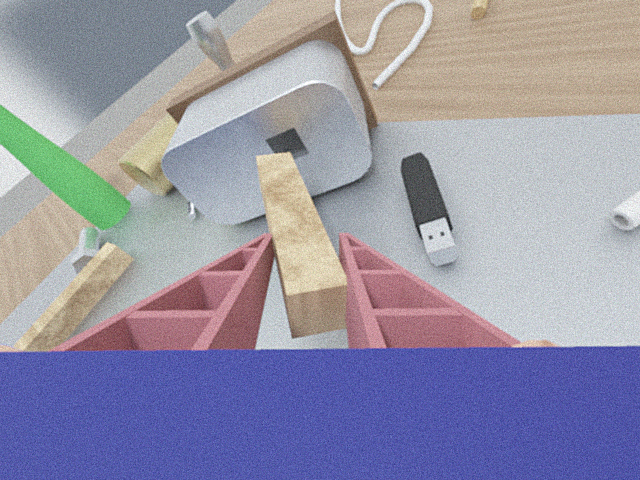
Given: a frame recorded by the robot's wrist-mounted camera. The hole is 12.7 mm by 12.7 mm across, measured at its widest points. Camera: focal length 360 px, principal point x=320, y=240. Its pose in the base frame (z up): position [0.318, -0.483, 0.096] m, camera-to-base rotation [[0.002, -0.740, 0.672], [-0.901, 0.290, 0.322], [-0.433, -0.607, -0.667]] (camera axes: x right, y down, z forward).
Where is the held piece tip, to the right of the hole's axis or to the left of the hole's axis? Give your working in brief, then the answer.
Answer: Tip at x=274, y=170, hole at x=287, y=146
Gap along the axis ≈ 11.9 mm
Pushed straight in, it lands at x=277, y=151
Its miss has a component of 9.4 px to the left
Scale that way ≈ 2.58 px/mm
Offset = 9.4 / 2.58 = 3.6 mm
Answer: left

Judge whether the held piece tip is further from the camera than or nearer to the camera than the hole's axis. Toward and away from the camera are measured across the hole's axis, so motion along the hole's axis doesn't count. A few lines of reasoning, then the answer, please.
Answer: Tip at x=274, y=170, hole at x=287, y=146
Gap along the axis ≈ 11.9 mm
Pushed straight in, it lands at x=277, y=151
Its miss has a component of 6.5 px further from the camera
Scale that way ≈ 2.17 px/mm
Offset = 6.5 / 2.17 = 3.0 mm
Answer: further

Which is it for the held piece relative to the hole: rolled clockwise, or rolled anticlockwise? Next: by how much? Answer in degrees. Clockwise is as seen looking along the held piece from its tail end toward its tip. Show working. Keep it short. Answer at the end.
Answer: Across its tip, its midline runs from x=258, y=172 to x=291, y=168
Matched to the hole, that would run from x=260, y=178 to x=289, y=161
So it's rolled about 26° clockwise
Answer: 26 degrees clockwise

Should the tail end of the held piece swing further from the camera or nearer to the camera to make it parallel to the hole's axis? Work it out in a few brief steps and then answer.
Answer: Tip at x=274, y=170
50 mm back along its center line: x=298, y=244
If it were straight, that would be at x=259, y=279
The difference has a component of 31.9 px nearer to the camera
At about 2.32 px/mm, that's 31.9 / 2.32 = 13.8 mm
Its tail end leans asin(13.8 / 50) = 16° that way, so its tip points further from the camera
Answer: further

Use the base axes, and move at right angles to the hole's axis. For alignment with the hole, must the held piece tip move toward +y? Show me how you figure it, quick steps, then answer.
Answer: Move to the right ≈ 3.7 mm, along [0.00, -0.81, -0.59]
Move further from the camera ≈ -3.0 mm, along [0.00, 0.59, -0.81]
y: 3.7 × -0.81 + -3.0 × 0.59 = -4.8 mm
Answer: no

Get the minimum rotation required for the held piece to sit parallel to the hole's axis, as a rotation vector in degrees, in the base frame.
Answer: [0, -7, -18]

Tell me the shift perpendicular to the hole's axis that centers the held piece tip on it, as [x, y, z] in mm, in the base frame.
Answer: [0.0, -4.7, 0.2]

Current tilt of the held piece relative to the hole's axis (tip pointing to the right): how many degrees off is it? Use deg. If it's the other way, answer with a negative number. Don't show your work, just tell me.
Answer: -10

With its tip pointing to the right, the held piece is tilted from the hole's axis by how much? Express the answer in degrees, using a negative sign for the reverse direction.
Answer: -10

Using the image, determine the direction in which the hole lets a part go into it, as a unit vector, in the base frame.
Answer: [1.00, 0.00, 0.00]

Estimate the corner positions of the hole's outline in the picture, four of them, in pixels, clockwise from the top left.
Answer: x=265, y=140, x=294, y=127, x=309, y=153, x=281, y=164

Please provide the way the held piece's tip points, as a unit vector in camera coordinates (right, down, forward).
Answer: [-0.22, -0.54, 0.81]

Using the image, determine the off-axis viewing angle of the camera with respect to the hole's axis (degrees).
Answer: 34
